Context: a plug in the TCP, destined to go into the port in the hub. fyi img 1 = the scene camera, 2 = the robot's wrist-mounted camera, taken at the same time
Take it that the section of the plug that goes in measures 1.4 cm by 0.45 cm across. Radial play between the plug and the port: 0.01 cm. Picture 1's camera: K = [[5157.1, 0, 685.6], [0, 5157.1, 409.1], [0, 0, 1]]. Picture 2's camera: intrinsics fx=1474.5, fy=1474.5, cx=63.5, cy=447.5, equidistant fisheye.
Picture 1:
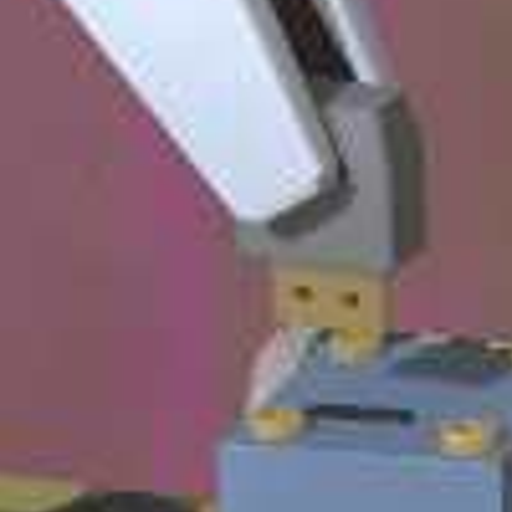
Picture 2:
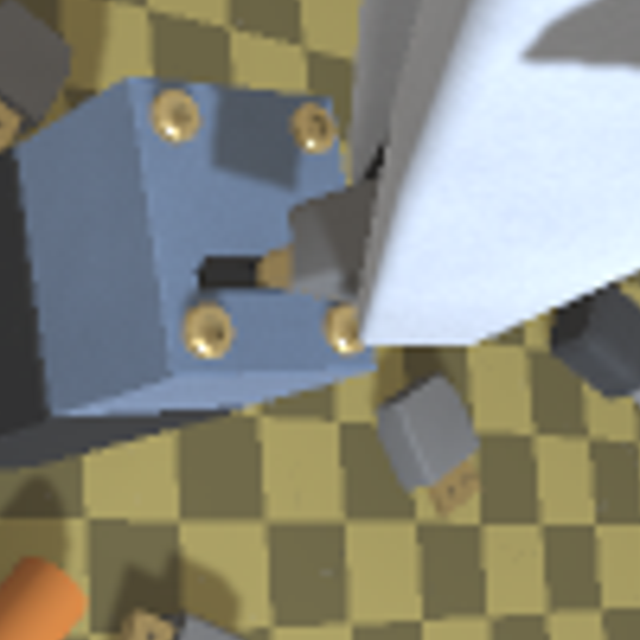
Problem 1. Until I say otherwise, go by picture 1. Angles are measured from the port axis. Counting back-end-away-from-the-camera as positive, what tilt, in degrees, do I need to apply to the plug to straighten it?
3 degrees
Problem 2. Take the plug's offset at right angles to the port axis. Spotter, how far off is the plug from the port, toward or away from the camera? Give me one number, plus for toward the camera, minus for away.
+2.7 mm
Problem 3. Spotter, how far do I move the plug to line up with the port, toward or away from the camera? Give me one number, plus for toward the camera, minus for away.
-2.7 mm
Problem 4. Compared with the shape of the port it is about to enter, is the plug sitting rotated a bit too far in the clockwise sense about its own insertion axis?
Yes
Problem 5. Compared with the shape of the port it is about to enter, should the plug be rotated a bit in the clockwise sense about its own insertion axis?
No
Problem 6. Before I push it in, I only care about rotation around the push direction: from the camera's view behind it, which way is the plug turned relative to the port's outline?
Clockwise
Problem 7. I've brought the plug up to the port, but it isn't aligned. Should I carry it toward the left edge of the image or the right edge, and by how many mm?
The right edge, 1.9 mm
